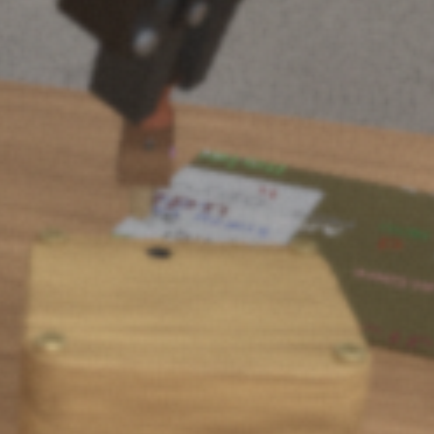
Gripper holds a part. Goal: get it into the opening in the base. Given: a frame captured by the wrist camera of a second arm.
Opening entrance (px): (159, 253)
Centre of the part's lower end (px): (139, 212)
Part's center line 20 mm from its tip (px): (147, 138)
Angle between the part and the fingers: 13°
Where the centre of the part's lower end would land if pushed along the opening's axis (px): (136, 257)
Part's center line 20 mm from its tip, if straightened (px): (146, 125)
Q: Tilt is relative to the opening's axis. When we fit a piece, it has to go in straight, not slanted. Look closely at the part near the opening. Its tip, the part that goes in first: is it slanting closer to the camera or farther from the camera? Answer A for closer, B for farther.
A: B
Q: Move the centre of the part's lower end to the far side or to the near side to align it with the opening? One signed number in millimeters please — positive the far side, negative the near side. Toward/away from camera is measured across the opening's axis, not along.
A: 3.7
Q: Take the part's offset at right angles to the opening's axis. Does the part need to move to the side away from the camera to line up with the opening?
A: Yes
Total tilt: 18°
